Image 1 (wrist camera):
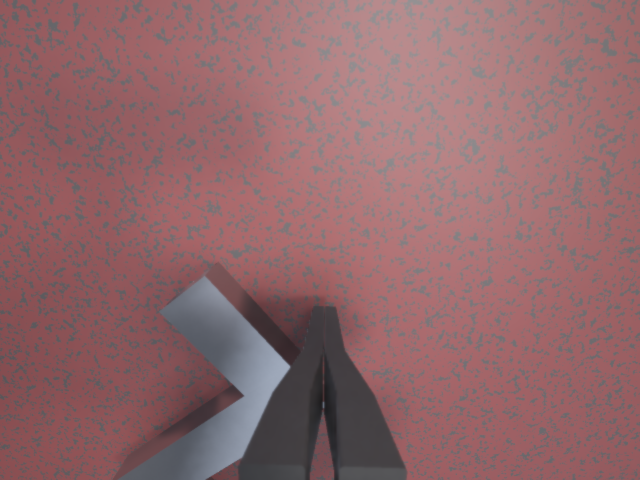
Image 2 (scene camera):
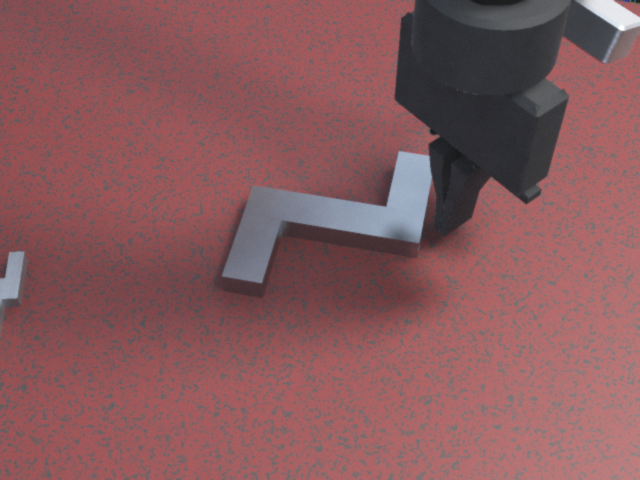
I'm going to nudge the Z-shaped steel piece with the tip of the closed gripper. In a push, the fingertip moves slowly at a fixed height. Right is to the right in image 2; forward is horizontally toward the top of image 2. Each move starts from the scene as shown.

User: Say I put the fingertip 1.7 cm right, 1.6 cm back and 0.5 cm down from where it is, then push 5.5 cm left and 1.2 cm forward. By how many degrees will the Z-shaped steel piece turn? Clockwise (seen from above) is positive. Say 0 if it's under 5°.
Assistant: 0

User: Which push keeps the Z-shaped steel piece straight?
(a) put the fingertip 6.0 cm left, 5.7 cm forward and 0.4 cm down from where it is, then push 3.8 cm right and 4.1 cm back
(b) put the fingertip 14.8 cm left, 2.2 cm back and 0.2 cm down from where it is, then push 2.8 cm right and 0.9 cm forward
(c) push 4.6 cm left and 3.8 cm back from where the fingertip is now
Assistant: (b)

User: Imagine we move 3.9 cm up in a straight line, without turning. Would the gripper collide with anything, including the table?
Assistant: No.
